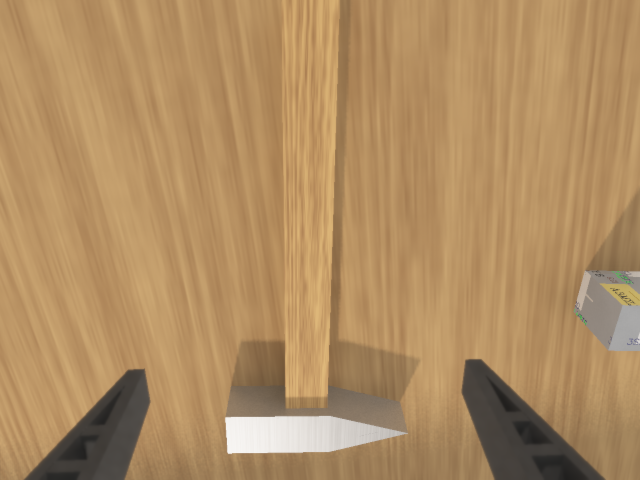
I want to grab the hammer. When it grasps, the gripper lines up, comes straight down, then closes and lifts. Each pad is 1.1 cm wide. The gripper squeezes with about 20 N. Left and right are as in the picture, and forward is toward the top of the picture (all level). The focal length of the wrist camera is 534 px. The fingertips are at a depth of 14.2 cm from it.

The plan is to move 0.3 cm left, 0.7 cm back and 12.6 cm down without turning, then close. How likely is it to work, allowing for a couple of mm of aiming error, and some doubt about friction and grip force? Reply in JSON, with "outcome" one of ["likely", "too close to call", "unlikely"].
{"outcome": "unlikely"}
